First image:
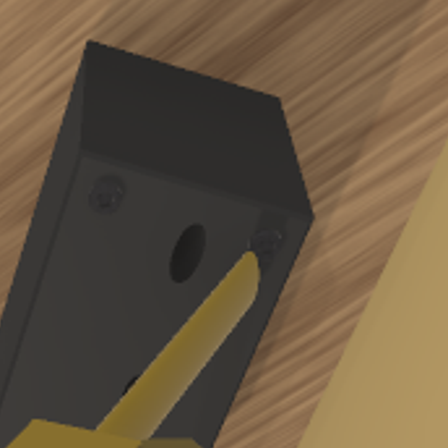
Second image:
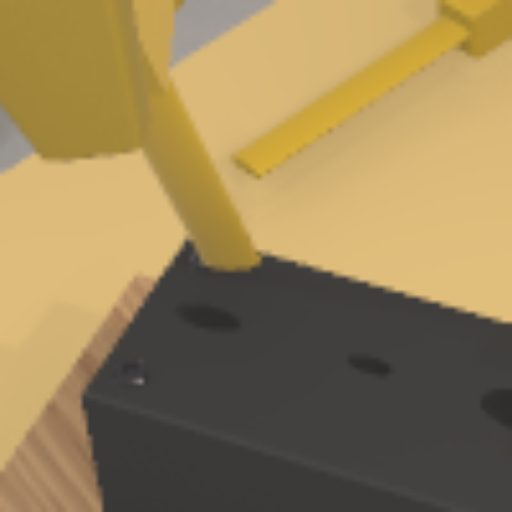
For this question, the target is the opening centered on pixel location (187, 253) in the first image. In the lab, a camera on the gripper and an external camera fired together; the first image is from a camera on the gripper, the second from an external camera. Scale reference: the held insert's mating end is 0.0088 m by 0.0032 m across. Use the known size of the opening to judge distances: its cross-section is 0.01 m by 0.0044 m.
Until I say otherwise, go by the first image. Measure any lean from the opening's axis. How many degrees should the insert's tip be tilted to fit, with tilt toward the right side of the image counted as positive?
-20°

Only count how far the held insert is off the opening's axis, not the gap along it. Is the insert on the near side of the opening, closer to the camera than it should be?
No

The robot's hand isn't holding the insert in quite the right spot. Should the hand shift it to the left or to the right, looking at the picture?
It should shift it to the left.

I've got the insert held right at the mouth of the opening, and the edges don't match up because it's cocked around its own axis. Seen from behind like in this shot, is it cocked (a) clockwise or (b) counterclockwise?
b

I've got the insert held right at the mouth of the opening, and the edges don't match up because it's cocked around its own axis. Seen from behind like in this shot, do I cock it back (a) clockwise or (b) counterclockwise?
a

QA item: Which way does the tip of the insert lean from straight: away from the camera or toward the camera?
The tip leans 9° away from the camera.

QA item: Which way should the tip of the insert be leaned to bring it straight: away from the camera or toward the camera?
The tip should be leaned 9° toward the camera.
